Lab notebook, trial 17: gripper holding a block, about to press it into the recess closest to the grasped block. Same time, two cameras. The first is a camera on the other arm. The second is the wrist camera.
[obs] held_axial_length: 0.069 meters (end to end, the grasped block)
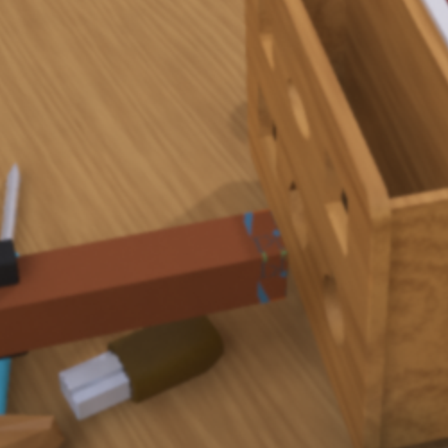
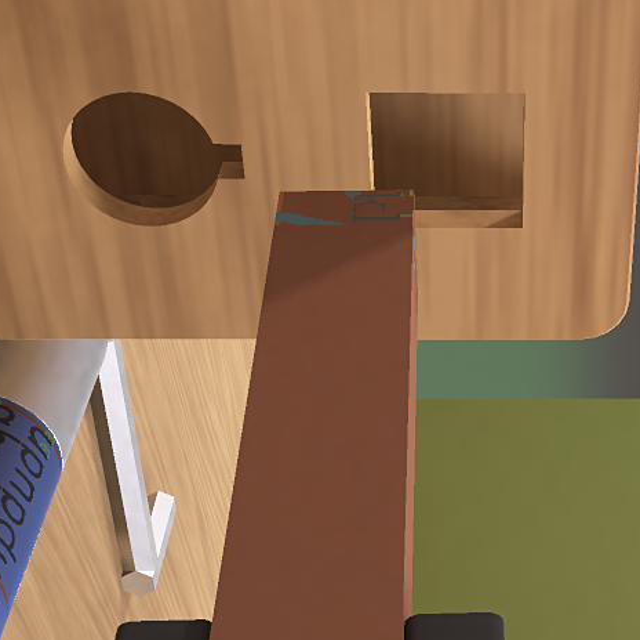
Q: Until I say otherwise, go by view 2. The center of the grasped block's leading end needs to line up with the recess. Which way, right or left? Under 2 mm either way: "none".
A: Right
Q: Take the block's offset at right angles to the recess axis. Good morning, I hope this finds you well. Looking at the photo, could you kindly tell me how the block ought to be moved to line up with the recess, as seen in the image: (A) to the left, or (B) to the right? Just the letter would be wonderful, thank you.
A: B
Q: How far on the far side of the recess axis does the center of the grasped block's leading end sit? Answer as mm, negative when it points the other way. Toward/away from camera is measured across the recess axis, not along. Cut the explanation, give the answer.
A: 3.7
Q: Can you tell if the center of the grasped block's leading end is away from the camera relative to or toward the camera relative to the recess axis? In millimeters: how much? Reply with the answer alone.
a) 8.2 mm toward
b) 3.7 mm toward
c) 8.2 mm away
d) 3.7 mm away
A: d
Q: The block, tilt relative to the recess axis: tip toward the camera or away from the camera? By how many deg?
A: Toward, 2°
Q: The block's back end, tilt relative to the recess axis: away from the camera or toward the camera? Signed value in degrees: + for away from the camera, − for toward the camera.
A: 2
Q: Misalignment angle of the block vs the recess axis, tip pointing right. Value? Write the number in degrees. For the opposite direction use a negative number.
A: -2
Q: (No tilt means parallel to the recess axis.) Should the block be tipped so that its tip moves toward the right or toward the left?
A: Its tip should move toward the right.
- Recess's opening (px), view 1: [335, 202]
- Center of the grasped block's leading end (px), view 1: [278, 253]
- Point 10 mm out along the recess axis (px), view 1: [294, 209]
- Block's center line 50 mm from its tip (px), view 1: [66, 294]
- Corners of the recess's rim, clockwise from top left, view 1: [325, 145], [347, 199], [346, 259], [324, 204]
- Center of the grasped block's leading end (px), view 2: [350, 243]
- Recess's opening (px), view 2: [446, 162]
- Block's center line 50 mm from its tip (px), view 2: [323, 570]
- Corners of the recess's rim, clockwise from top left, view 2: [365, 92], [524, 93], [522, 228], [373, 227]
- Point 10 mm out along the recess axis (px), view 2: [444, 205]
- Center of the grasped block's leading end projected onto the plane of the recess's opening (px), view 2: [360, 179]
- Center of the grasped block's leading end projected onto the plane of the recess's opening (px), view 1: [337, 242]
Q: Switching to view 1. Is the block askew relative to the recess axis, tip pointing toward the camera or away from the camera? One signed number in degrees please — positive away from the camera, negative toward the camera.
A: 3
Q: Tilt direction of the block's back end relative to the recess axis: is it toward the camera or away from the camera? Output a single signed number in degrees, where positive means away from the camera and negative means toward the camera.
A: -3
